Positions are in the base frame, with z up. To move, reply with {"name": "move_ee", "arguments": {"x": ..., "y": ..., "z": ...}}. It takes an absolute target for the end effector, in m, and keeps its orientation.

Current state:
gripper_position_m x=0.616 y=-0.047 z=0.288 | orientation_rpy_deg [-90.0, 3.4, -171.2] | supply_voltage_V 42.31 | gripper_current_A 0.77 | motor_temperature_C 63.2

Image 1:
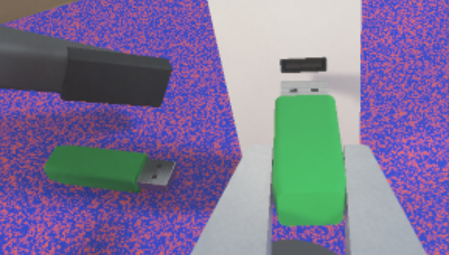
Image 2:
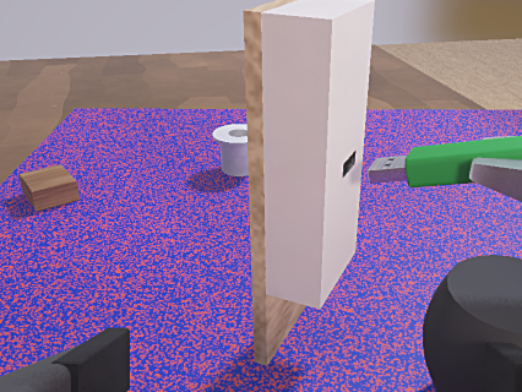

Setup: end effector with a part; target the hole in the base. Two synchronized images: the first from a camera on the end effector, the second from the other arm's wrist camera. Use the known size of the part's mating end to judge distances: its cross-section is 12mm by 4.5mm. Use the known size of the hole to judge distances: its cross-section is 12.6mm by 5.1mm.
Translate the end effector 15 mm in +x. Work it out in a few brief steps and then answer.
Now at x=0.616 y=-0.047 z=0.288
Move by x=0.015 y=0.000 z=0.000
x: 0.616 + 0.015 = 0.631
y: -0.047 + 0.000 = -0.047
z: 0.288 + 0.000 = 0.288
=> {"name": "move_ee", "arguments": {"x": 0.631, "y": -0.047, "z": 0.288}}
